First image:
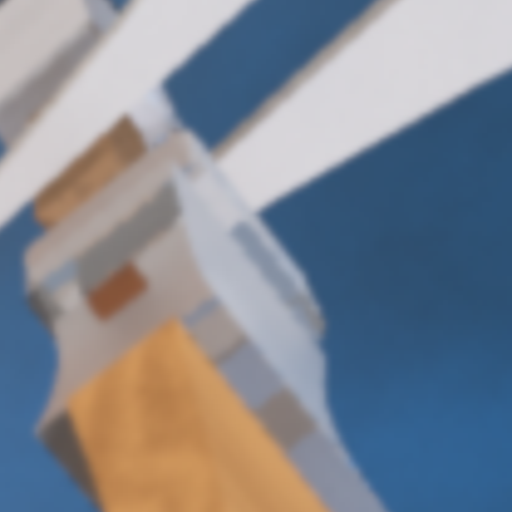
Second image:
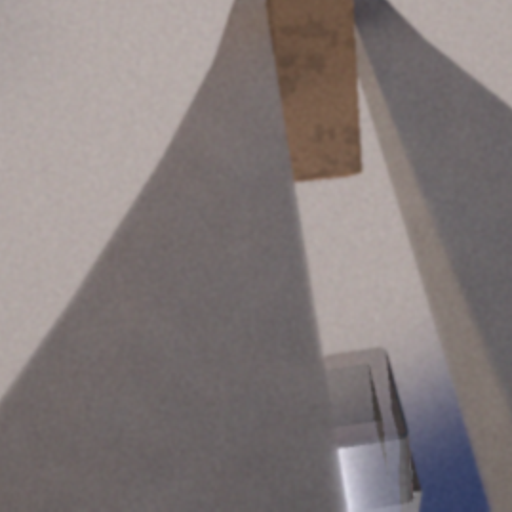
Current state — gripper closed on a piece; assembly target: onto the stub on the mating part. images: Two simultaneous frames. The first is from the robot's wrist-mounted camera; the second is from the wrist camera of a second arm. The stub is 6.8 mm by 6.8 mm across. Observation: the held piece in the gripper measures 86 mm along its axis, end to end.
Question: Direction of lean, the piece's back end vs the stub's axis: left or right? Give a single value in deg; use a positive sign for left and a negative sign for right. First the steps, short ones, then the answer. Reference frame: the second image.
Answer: Leading end at (340, 396)
10 mm back along its center line: (348, 458)
If it were straight, that would be at (345, 461)
The difference has a component of 3.2 px right
At about 9.41 px/mm, that's 3.2 / 9.41 = 0.3 mm
Its back end leans asin(0.3 / 10) = 2° that way, so its leading end points left
Answer: -2
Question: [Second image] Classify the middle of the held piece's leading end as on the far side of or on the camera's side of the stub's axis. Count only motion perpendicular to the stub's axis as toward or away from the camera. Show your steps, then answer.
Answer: Leading end at (340, 396), stub at (320, 165)
Gap along the axis ≈ 27.1 mm
Pushed straight on, it lands at (323, 184)
Its miss has a component of 19.0 px towards the camera
Scale that way ≈ 6.82 px/mm
Offset = 19.0 / 6.82 = 2.8 mm
Answer: camera's side
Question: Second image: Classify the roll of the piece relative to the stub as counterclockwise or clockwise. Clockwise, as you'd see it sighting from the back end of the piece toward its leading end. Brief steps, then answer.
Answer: Across its leading end, its midline runs from (283, 405) to (397, 387)
Matched to the stub, that would run from (283, 403) to (397, 389)
So it's rolled about 3° clockwise
Answer: clockwise
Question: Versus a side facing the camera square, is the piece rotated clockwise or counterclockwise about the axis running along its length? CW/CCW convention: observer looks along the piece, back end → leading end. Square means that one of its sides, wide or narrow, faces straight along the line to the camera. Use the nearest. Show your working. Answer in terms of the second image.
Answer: Across its leading end, its midline runs from (283, 405) to (397, 387)
Square to the camera, that would run from (283, 402) to (397, 390)
So it's rolled about 4° clockwise
Answer: clockwise
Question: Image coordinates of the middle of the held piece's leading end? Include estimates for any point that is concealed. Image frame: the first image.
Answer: (164, 269)
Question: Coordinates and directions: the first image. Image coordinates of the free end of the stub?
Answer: (107, 225)
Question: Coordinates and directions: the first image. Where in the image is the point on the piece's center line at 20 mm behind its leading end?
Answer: (188, 359)
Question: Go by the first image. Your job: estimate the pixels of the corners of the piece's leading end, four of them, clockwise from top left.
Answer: (19, 253), (184, 122), (309, 284), (145, 410)
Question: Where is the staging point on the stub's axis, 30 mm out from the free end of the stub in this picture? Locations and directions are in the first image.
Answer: (129, 311)
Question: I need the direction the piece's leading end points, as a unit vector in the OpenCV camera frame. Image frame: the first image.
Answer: [0.02, -0.38, 0.93]
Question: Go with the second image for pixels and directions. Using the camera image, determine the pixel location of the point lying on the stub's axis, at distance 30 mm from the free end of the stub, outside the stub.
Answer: (338, 394)
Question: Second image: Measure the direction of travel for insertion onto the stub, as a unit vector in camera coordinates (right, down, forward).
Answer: [-0.11, -0.86, -0.50]
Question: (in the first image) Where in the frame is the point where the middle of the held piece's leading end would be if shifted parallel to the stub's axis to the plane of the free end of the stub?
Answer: (140, 197)
